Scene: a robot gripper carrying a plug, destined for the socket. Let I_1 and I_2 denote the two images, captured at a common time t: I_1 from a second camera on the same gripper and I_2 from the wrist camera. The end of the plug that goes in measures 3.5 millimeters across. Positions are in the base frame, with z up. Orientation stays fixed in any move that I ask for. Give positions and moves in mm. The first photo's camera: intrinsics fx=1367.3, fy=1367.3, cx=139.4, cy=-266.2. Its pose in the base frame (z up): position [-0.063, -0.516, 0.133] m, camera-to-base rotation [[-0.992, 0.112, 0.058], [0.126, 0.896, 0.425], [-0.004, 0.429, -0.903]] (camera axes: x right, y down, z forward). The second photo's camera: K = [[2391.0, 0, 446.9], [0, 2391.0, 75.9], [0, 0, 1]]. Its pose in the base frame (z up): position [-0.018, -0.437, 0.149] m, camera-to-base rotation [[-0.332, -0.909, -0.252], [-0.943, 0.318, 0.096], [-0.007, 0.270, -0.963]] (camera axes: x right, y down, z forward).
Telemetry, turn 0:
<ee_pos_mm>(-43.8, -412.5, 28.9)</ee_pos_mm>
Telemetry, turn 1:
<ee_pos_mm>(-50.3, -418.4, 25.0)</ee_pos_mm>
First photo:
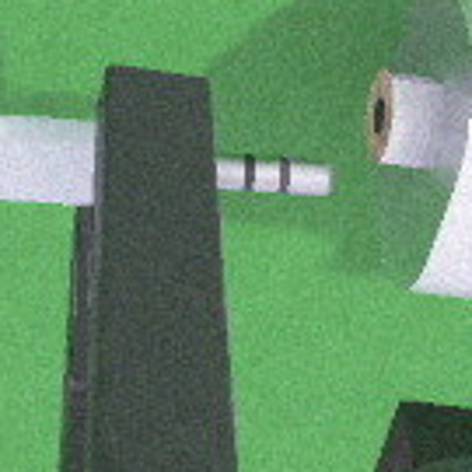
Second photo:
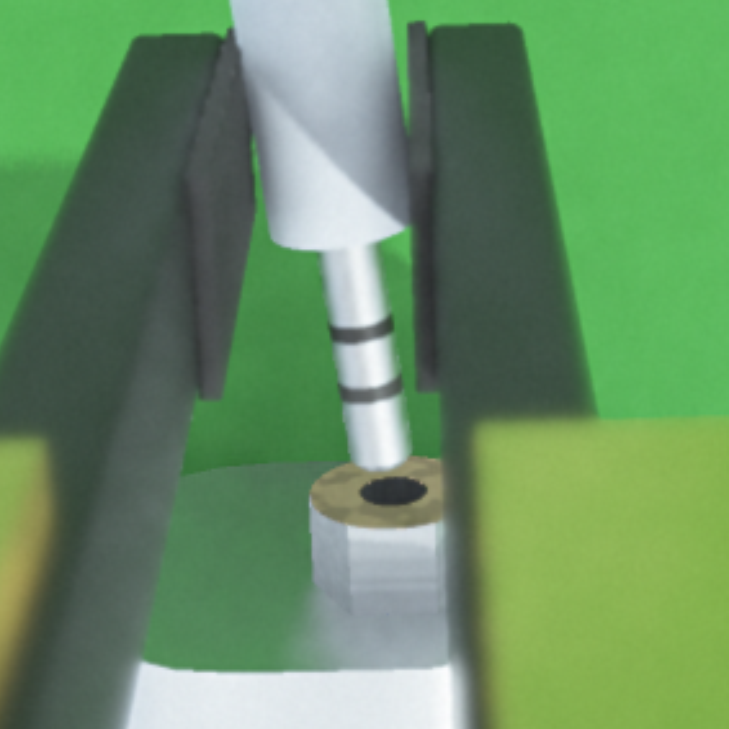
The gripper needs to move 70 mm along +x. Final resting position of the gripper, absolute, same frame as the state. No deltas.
(19.7, -418.4, 25.0)
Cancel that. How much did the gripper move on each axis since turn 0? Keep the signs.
(-6.5, -5.9, -3.9)
